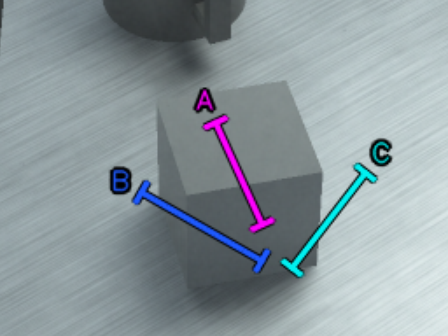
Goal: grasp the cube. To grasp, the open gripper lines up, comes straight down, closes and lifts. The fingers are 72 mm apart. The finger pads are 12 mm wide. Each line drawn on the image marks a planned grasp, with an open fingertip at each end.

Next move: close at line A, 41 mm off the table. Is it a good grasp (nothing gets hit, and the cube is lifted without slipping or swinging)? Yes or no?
Yes
